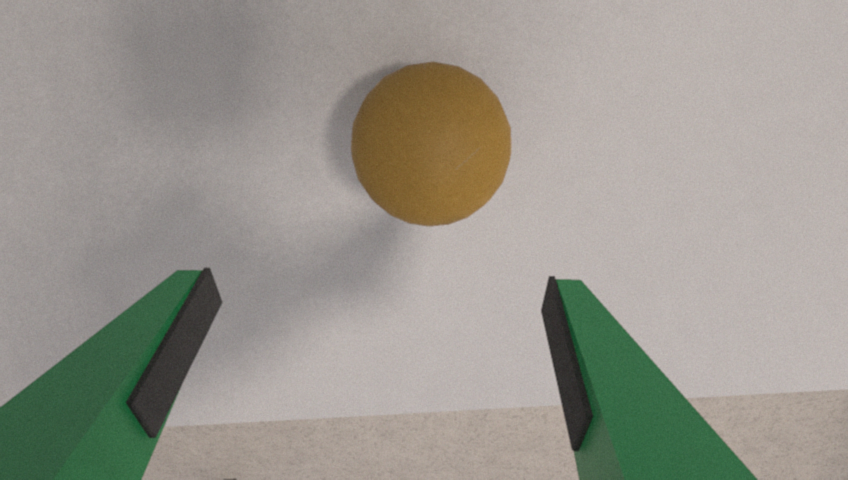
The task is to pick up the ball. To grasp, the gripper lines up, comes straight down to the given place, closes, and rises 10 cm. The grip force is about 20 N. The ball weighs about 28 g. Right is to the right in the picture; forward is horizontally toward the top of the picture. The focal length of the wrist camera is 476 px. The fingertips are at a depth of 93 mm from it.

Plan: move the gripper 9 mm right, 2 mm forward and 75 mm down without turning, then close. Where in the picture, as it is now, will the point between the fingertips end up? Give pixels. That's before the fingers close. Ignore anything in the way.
[431, 117]

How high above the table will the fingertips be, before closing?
3 mm

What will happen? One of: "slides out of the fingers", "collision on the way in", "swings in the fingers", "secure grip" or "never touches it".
secure grip

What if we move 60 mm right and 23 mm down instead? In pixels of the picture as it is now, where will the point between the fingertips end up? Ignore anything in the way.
[648, 226]

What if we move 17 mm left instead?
[291, 287]

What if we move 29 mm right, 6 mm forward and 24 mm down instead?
[515, 195]

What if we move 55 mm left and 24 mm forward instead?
[40, 178]

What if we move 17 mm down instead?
[387, 236]

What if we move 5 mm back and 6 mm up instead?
[378, 331]

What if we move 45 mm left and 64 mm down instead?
[251, 137]

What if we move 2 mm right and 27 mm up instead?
[374, 417]
